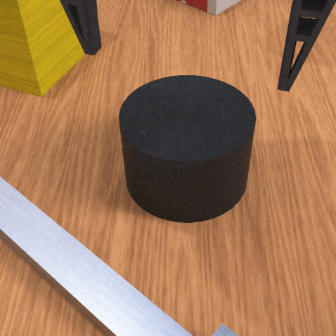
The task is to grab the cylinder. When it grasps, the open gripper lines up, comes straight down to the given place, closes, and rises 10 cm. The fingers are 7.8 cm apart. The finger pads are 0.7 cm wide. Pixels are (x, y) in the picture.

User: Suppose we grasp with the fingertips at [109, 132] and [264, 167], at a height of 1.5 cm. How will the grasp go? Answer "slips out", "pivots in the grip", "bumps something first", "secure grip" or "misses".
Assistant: secure grip
